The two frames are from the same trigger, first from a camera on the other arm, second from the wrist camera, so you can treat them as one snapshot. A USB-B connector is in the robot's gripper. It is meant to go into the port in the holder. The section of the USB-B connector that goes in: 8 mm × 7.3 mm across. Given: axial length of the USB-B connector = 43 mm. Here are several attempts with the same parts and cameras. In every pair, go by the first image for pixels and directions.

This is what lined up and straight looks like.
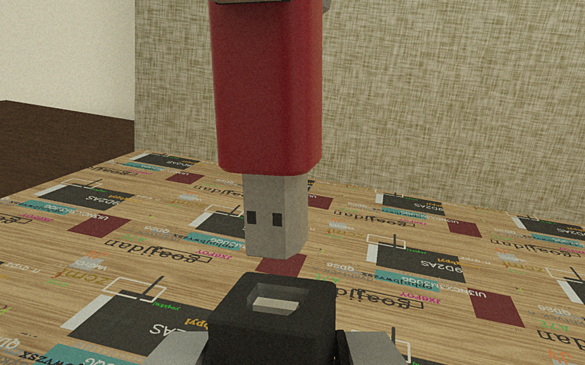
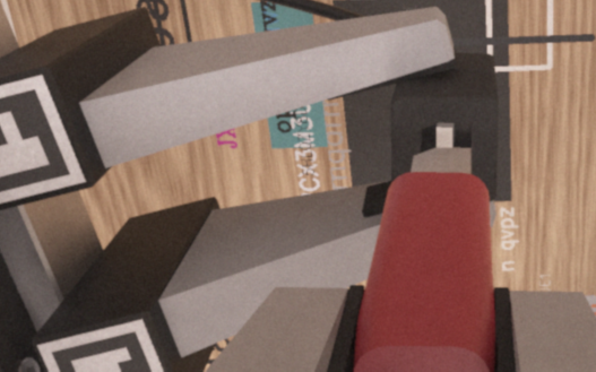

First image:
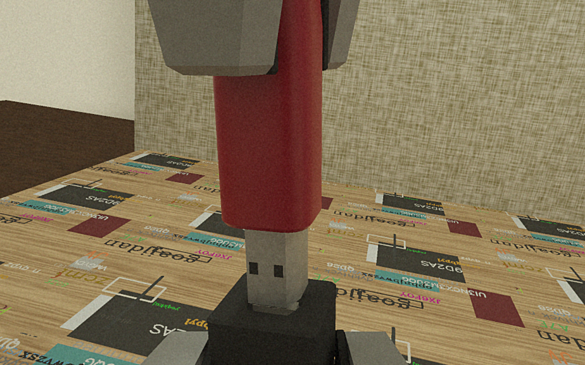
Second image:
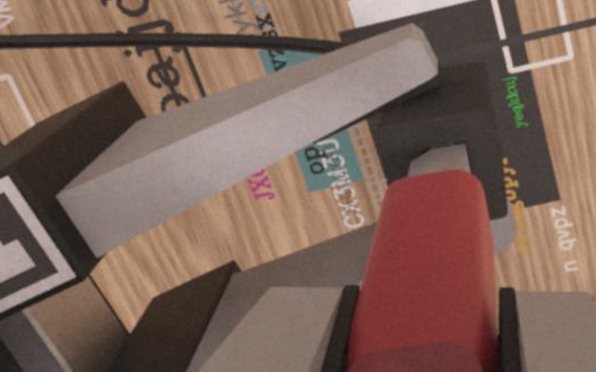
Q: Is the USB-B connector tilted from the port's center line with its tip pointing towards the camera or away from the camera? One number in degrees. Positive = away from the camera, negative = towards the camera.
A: 0

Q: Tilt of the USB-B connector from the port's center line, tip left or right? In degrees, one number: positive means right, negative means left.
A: 0

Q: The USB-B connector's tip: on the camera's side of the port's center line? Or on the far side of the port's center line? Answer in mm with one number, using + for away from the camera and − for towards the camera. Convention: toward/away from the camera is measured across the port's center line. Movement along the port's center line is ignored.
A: 0.1

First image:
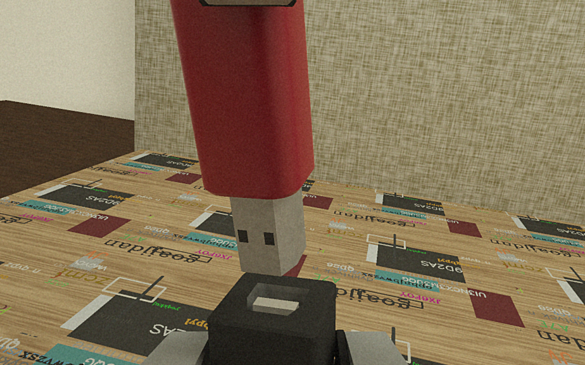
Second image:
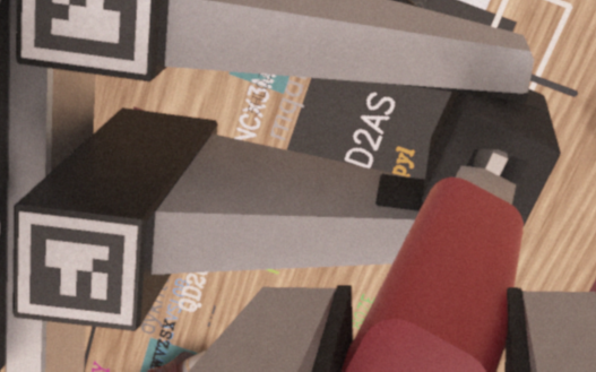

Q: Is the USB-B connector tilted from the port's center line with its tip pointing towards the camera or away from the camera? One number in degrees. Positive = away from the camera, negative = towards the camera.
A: 8

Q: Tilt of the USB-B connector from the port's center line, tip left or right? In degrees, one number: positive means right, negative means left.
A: 4

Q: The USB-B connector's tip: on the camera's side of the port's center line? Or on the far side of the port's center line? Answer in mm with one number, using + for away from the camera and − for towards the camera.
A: -2.1

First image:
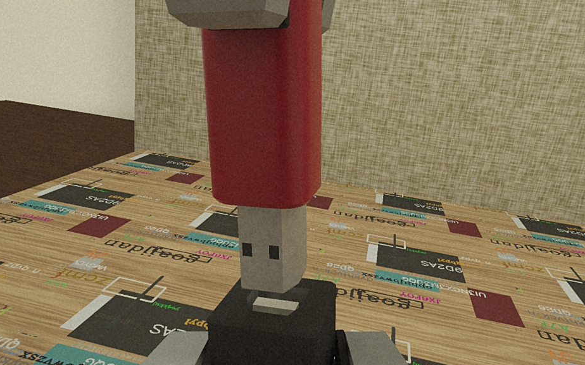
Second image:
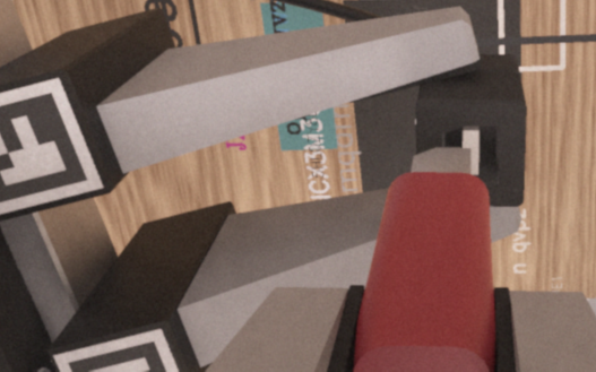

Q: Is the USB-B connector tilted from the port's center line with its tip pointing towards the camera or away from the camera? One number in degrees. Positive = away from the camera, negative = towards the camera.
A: 0

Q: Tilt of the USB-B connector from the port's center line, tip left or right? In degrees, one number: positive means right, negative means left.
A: 0

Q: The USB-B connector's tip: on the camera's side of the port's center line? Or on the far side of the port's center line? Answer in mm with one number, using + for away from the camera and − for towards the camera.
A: -3.7

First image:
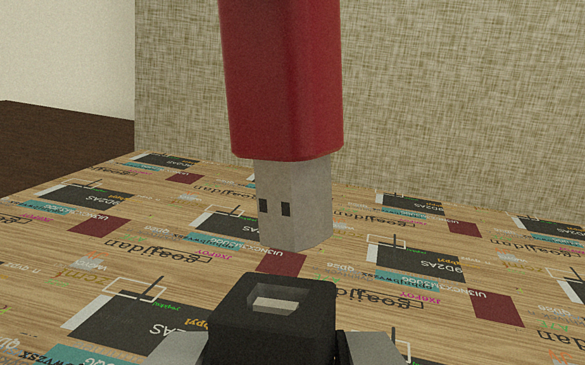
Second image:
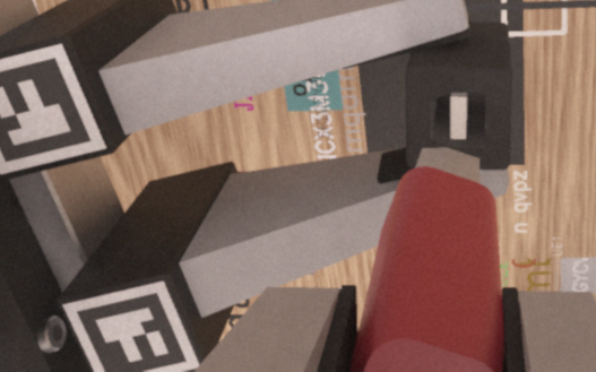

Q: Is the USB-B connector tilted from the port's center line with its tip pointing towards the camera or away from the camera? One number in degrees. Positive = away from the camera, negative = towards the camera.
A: -2

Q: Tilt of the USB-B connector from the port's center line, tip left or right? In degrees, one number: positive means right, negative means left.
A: 2

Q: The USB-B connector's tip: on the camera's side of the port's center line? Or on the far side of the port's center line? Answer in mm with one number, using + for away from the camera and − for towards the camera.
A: -2.6

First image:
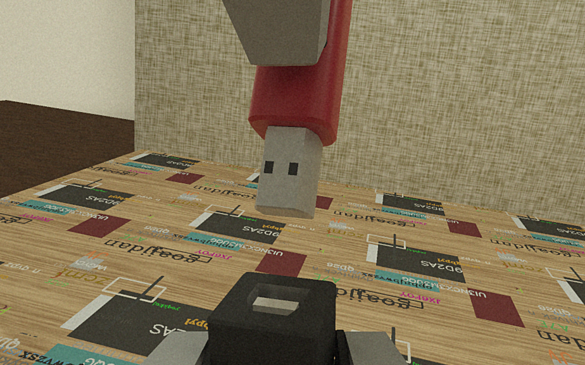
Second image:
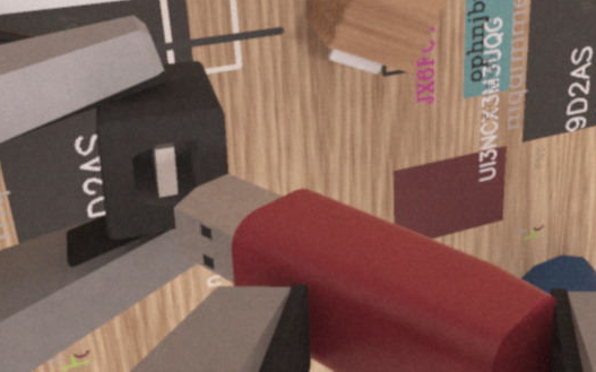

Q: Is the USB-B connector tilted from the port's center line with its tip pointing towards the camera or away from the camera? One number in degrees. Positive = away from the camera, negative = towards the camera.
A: -28

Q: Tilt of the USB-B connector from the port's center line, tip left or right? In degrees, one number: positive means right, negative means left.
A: -9

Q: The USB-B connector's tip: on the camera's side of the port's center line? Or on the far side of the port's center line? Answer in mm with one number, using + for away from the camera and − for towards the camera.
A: 2.6
